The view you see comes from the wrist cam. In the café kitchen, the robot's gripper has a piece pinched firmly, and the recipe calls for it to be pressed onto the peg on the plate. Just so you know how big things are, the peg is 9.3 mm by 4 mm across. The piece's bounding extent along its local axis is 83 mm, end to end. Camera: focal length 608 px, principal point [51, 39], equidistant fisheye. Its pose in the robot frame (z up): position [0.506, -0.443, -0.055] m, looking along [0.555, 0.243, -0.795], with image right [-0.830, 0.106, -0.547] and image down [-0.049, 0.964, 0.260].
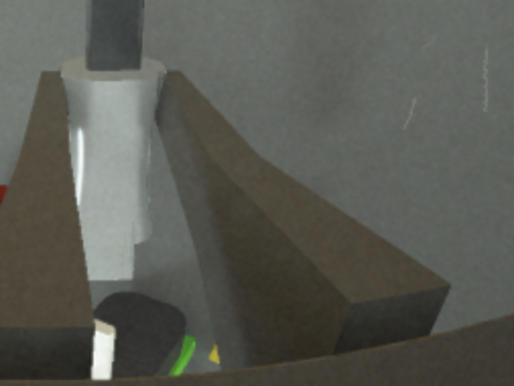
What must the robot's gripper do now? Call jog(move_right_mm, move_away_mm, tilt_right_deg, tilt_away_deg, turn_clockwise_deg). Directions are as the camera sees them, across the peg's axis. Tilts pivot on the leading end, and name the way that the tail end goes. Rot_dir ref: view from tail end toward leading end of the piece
jog(-0.1, 0.0, 0, 0, 34)
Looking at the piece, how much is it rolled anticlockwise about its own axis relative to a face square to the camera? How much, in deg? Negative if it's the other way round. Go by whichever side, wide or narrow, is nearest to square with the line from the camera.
7
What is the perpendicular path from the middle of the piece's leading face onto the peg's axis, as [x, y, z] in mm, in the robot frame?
[0.1, 0.0, 0.1]
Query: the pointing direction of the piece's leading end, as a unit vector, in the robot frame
[0.12, 0.99, 0.00]
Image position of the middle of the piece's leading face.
[103, 269]
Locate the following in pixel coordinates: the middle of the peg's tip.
[99, 326]
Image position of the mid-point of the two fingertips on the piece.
[110, 94]
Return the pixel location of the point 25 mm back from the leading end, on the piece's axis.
[108, 190]
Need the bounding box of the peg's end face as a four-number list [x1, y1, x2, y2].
[84, 318, 114, 335]
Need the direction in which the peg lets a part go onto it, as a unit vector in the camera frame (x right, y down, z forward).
[0.00, 0.95, 0.31]
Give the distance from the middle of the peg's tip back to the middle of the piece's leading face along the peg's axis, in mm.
21.6
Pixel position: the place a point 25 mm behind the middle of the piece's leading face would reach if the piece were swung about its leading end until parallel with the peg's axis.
[108, 190]
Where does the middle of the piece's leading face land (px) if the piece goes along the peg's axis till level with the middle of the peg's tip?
[100, 326]
